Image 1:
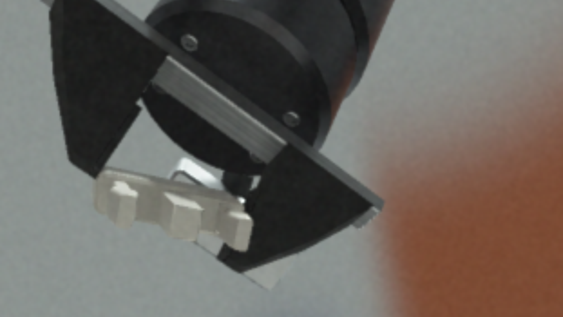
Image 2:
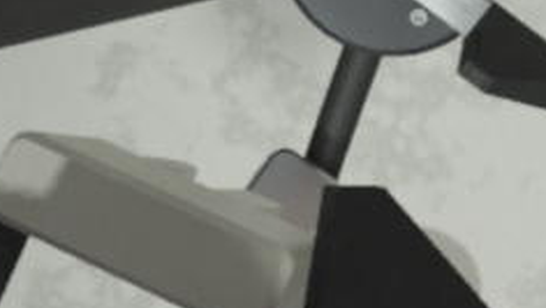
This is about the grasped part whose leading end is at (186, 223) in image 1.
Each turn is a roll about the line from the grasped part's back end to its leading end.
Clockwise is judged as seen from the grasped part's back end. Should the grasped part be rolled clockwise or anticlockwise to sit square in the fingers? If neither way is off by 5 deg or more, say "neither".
anticlockwise
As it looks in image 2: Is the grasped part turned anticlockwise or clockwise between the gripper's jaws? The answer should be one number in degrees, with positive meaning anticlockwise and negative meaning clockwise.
-22.5
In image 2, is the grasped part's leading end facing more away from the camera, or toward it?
away
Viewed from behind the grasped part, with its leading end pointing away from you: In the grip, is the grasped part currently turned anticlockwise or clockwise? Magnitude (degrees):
22.5 deg clockwise
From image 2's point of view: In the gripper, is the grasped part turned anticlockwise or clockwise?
clockwise
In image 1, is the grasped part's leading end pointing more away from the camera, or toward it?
toward
